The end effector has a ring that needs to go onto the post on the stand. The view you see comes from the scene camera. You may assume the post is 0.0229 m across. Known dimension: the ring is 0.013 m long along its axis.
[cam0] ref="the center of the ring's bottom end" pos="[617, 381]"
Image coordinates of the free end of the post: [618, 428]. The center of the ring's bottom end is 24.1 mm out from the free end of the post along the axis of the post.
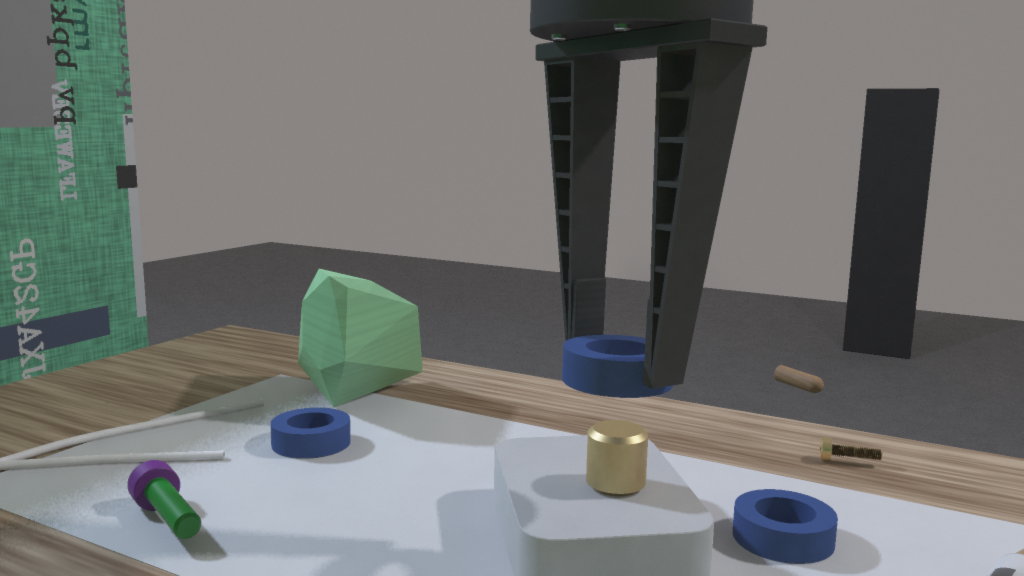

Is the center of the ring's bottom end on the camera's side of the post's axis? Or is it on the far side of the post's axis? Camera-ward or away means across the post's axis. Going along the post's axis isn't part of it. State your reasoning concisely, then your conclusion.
Bottom at [617, 381], post at [618, 428]
Gap along the axis ≈ 24.1 mm
Pushed straight on, it lands at [614, 446]
Its miss has a component of 18.3 px towards the camera
Scale that way ≈ 0.98 px/mm
Offset = 18.3 / 0.98 = 18.7 mm
Answer: Camera's side
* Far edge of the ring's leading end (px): [617, 367]
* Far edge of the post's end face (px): [618, 419]
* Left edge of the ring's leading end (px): [562, 378]
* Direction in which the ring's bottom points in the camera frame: [-0.03, 0.99, 0.17]
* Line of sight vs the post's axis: 70°
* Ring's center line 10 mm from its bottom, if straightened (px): [618, 354]
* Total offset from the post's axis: 18.8 mm
